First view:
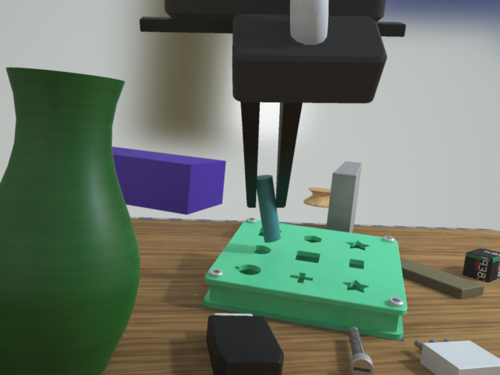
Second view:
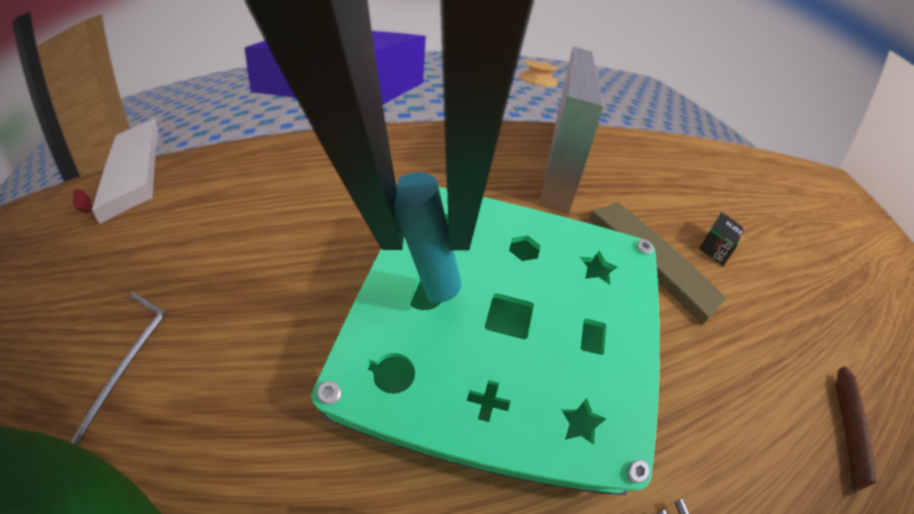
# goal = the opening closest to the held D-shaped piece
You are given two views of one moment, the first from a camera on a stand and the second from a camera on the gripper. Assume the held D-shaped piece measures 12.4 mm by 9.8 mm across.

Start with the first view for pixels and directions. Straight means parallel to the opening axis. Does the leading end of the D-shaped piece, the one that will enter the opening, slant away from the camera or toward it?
toward
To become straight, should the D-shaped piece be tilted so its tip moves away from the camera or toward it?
It should be tilted so its tip moves away from the camera.
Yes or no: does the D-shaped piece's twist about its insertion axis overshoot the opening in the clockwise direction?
No
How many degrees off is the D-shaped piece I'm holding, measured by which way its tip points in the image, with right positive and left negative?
12°
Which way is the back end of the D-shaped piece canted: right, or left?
It's canted left.
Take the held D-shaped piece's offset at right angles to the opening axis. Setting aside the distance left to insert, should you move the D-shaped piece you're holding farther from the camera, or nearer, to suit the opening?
Farther
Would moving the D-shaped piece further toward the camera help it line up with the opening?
No
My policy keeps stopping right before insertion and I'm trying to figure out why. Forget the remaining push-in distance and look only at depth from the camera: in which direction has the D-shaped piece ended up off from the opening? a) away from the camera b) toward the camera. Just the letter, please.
b
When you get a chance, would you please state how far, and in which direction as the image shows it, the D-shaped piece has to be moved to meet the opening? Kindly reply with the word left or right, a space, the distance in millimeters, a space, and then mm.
left 5 mm
